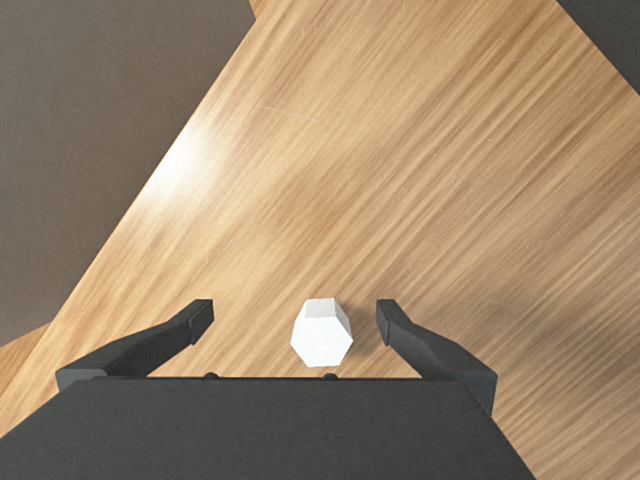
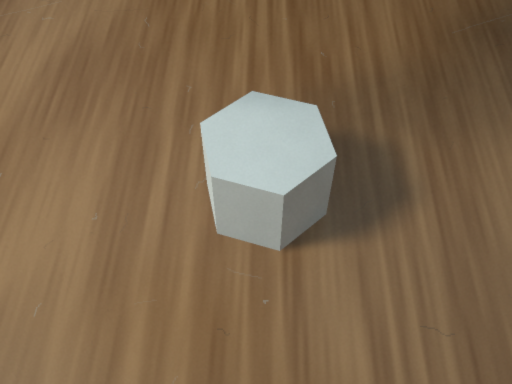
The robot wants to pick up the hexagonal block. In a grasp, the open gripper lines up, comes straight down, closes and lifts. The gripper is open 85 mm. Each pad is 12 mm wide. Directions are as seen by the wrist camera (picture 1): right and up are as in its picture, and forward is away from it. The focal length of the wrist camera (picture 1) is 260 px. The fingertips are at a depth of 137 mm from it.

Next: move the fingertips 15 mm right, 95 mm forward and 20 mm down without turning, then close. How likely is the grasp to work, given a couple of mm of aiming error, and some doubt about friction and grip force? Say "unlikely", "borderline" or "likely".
borderline

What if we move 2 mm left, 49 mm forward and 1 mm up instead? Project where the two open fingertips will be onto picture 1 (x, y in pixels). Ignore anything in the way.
[239, 289] and [358, 289]

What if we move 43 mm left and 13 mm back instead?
[113, 316] and [290, 317]

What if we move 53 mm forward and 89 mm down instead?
[243, 412] and [360, 412]

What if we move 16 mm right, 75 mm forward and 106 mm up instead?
[270, 154] and [375, 154]

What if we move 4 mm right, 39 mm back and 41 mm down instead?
[183, 445] and [409, 447]

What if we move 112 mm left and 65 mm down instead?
[0, 432] and [160, 434]

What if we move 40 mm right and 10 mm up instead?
[288, 290] and [451, 291]

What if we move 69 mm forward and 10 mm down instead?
[249, 299] and [357, 299]
